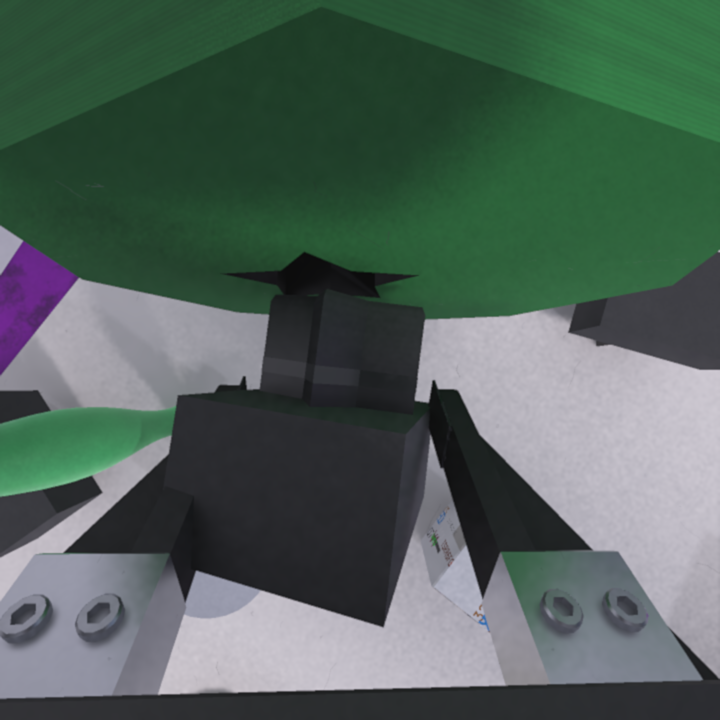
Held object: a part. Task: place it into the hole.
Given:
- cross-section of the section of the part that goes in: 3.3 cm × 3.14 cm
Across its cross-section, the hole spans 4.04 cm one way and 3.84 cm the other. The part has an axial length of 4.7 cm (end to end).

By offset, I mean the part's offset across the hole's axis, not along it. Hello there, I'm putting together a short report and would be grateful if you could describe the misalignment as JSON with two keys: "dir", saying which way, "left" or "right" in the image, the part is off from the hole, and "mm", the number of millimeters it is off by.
{"dir": "right", "mm": 6.3}

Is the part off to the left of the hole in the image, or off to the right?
It's off to the right.

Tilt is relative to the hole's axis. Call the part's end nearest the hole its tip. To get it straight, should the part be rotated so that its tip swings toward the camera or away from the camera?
Away from the camera

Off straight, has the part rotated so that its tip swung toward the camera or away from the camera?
Toward the camera

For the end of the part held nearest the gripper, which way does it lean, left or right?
left

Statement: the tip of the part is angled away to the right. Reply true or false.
true

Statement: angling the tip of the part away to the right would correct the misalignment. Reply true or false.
false
